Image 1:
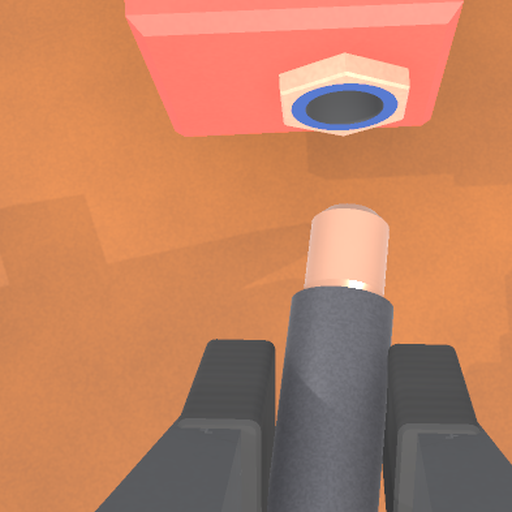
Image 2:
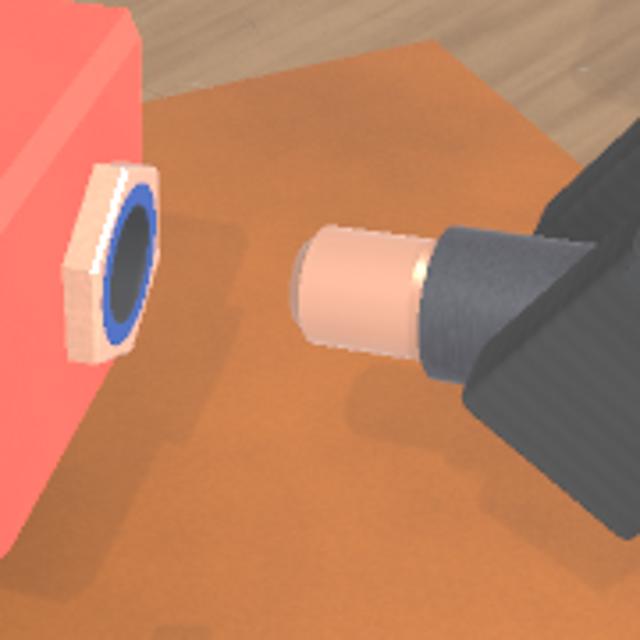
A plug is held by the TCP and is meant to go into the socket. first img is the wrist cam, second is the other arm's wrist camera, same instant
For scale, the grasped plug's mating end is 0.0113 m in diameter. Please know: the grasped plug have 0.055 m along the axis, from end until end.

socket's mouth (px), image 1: (344, 108)
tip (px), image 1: (351, 216)
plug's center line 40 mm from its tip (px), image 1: (323, 494)
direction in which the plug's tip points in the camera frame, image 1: [0.09, -0.93, 0.36]
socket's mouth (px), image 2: (129, 264)
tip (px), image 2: (306, 282)
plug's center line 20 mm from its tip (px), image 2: (507, 312)
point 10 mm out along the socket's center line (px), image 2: (228, 281)
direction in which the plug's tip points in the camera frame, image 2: [-0.89, -0.18, 0.42]
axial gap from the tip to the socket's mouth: 18 mm
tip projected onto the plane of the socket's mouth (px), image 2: (128, 251)
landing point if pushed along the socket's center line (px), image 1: (343, 103)

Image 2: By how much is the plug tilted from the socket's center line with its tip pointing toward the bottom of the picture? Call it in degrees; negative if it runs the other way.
1.9

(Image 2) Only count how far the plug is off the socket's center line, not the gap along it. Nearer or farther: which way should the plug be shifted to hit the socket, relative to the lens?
Farther

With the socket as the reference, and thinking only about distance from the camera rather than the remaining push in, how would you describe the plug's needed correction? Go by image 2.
Further from the camera

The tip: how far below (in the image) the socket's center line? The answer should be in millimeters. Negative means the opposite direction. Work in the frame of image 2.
-1

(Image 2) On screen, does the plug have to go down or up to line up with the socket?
Down

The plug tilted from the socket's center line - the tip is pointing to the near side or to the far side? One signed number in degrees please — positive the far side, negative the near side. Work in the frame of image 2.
12.7

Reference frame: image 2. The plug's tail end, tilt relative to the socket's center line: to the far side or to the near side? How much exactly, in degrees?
near side, 12.7 deg

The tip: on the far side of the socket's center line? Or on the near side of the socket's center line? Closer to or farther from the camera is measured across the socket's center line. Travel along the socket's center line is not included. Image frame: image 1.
near side

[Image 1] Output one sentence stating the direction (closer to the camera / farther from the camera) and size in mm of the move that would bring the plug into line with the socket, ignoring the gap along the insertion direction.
Move it 2 mm farther from the camera.
